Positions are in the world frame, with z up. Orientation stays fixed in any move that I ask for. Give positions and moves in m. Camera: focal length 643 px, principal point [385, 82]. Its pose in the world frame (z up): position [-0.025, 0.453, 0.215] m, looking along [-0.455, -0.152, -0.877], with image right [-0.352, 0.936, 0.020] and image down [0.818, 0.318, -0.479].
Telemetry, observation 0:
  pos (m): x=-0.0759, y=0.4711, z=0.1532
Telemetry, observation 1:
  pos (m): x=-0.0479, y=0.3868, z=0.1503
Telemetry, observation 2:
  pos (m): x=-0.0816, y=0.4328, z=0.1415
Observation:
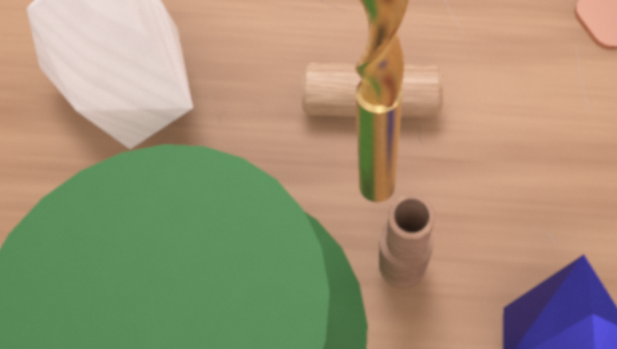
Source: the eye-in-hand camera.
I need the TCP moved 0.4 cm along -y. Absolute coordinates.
x=-0.0816, y=0.4288, z=0.1415
